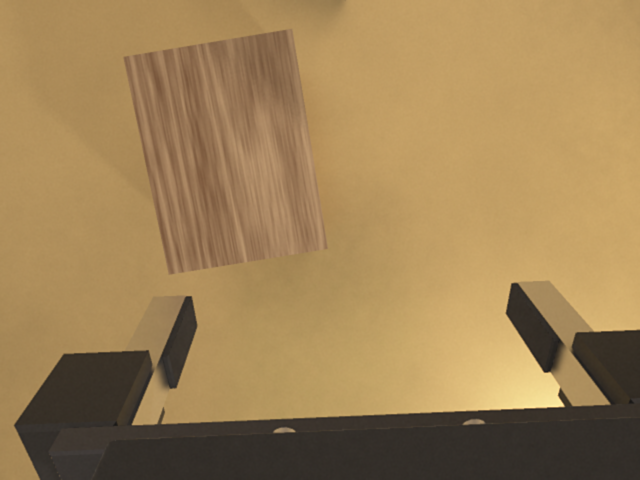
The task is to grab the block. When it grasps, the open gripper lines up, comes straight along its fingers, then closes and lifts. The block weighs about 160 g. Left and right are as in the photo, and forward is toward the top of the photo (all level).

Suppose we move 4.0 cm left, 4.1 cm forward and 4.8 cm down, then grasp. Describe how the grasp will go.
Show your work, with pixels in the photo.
Open fingertips: (118, 174) and (358, 164)
Their height above the table: 4.3 cm
Way in: clear.
The fingers overlap it by 1.8 cm from their tips.
Width at the pads: 6.1 cm
Once gripped, the pads press on it about 5° from head-on.
Weight: about 160 g
Center of mass: (241, 159)
The pads can hold that.
Answer: It's held firmly, and lifts cleanly.

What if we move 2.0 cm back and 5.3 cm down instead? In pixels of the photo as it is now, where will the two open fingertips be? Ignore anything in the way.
(229, 321) and (452, 312)

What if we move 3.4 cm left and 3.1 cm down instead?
(124, 287) and (379, 276)

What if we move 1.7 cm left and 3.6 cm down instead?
(174, 284) and (422, 274)
